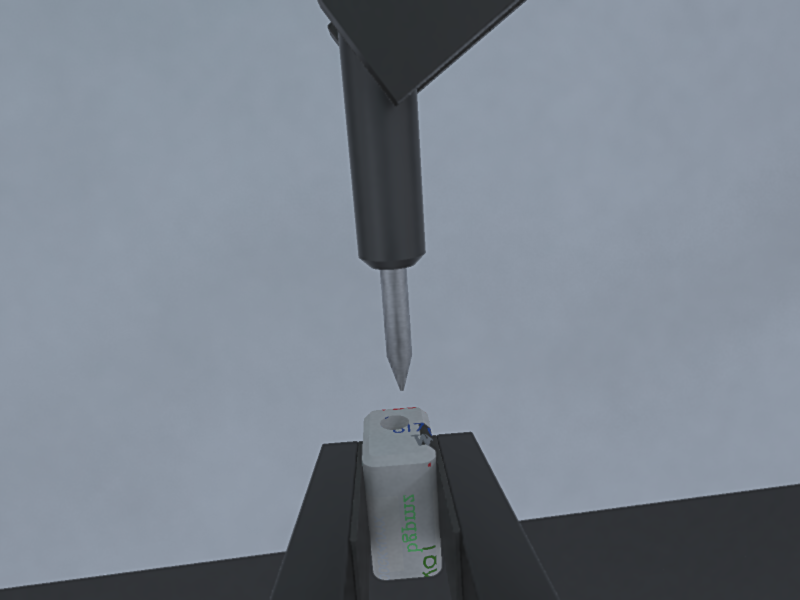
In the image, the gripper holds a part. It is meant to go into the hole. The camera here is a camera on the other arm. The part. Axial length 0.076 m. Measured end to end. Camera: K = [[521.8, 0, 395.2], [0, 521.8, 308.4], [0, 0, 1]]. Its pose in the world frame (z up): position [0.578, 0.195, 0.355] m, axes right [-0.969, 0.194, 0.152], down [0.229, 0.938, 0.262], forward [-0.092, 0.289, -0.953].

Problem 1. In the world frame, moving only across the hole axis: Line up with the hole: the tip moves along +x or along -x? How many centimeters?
0.19 cm +x
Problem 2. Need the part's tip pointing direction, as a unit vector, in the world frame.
[0.12, 0.99, -0.01]
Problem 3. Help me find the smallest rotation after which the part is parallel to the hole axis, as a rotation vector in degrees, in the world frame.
[0, 0, 0]
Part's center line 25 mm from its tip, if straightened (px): (393, 266)
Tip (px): (401, 390)
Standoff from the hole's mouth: 0.69 cm
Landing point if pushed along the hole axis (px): (404, 421)
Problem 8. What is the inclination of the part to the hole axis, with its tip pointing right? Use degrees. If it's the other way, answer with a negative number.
0
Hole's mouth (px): (394, 422)
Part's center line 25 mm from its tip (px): (393, 266)
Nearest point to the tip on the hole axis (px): (392, 391)
